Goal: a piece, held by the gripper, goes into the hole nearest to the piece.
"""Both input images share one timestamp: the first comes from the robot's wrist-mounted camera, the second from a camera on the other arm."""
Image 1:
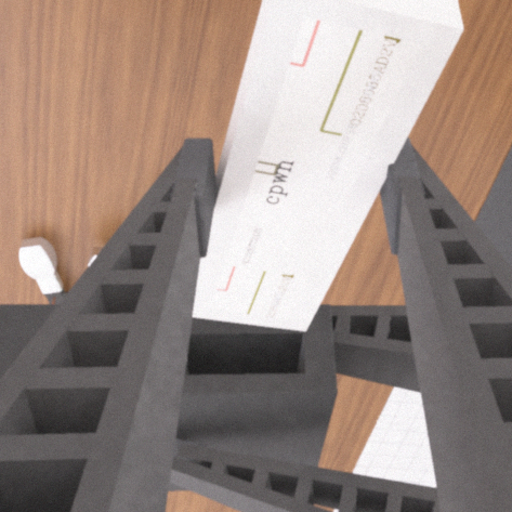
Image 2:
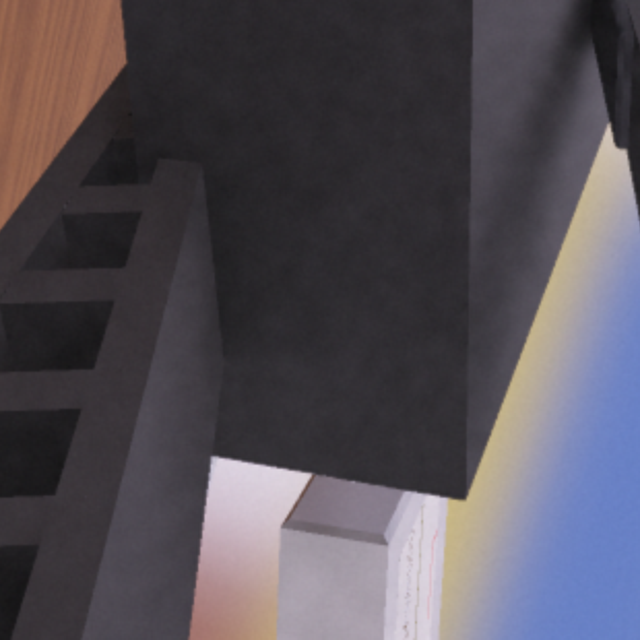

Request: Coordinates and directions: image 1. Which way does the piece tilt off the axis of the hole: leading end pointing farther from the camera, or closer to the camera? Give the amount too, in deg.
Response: closer, 1 degree

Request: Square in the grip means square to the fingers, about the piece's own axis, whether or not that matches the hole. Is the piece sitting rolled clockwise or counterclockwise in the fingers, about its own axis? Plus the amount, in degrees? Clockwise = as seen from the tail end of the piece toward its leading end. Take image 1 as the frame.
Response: 0 degrees

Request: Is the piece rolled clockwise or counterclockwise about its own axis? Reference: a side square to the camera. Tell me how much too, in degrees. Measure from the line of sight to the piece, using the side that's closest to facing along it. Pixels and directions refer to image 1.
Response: counterclockwise, 16 degrees

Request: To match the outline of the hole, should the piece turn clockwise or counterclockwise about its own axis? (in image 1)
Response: counterclockwise

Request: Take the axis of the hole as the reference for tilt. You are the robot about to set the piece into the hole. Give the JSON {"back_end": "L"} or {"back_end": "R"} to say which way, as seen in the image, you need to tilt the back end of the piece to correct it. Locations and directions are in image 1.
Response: {"back_end": "L"}

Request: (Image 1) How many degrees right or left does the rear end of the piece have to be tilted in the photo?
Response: 10° left.

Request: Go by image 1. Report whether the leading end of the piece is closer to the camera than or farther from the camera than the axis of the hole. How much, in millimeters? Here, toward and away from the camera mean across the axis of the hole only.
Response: farther, 4.1 mm
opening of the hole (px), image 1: [245, 353]
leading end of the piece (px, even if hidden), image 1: [246, 306]
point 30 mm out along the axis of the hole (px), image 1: [248, 290]
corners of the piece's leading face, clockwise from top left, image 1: [189, 283], [301, 298], [302, 329], [187, 315]
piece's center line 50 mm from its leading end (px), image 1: [298, 173]
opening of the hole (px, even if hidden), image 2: [412, 329]
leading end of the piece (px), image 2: [374, 455]
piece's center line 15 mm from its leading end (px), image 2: [368, 582]
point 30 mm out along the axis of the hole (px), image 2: [413, 564]
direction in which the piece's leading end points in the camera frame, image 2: [0.06, -0.95, -0.30]
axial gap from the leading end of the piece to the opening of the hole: 16.4 mm
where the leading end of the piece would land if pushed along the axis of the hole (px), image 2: [371, 323]
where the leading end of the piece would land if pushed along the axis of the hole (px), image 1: [244, 339]
